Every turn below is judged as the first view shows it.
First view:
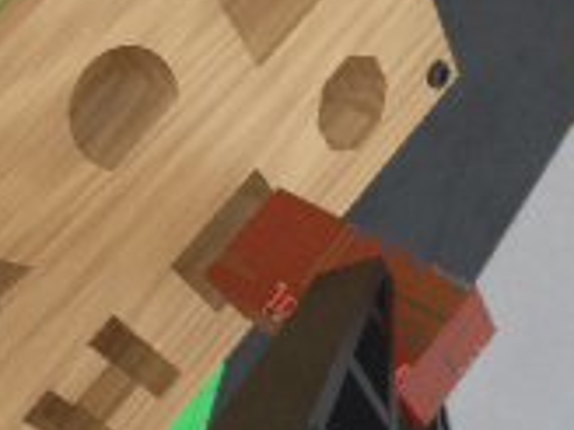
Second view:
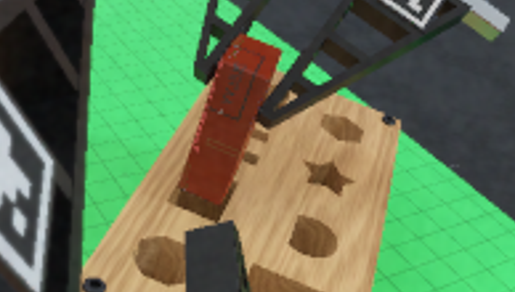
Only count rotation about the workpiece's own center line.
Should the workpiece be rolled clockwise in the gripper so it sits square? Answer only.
Yes
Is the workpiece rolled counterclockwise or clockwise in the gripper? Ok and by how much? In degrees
8 deg counterclockwise
